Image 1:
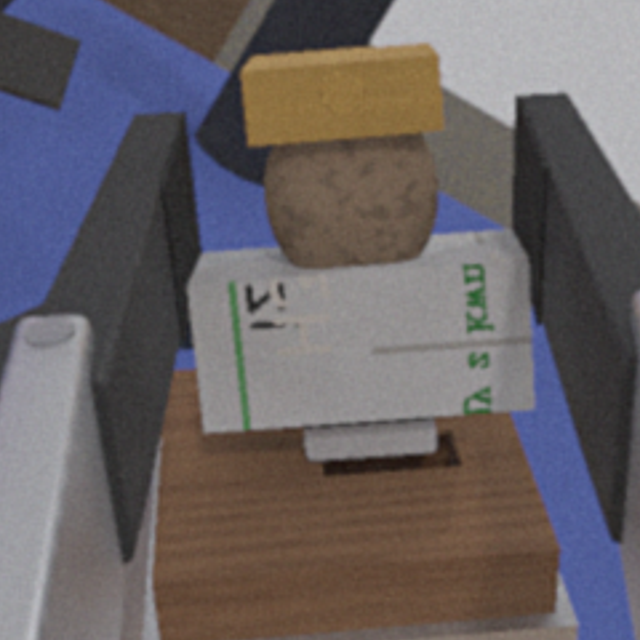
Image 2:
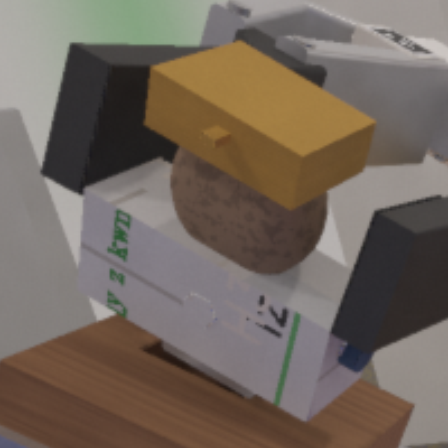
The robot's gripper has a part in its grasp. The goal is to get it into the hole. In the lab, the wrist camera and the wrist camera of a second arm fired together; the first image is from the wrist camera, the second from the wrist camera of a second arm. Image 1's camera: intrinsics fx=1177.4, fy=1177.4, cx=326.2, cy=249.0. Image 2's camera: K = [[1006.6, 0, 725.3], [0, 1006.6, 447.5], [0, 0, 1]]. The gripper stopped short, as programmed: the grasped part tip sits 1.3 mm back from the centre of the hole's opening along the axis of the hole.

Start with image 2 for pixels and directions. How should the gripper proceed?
Swing the part's back end 4° right and 14° away from the camera, pivoting on its leading end. Turn it 5° counterclockwise, as seen from its back end. Move the part 2 mm left and 1 mm away from the camera. Then guide it straight in.

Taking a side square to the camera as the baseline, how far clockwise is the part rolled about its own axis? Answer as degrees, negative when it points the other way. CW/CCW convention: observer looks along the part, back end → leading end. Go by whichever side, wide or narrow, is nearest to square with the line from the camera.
31
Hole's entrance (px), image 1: (388, 452)
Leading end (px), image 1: (371, 446)
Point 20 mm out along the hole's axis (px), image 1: (387, 335)
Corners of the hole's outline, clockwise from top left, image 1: (319, 441), (450, 431), (460, 464), (323, 475)
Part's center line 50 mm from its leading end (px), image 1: (343, 98)
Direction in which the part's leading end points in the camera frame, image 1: [0.08, 0.97, 0.25]
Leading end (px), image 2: (218, 366)
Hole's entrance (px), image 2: (204, 366)
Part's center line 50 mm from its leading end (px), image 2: (263, 128)
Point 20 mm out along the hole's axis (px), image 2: (232, 270)
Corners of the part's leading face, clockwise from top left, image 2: (164, 349), (189, 334), (271, 382), (249, 398)
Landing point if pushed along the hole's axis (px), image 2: (217, 372)
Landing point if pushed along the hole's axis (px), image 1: (371, 454)
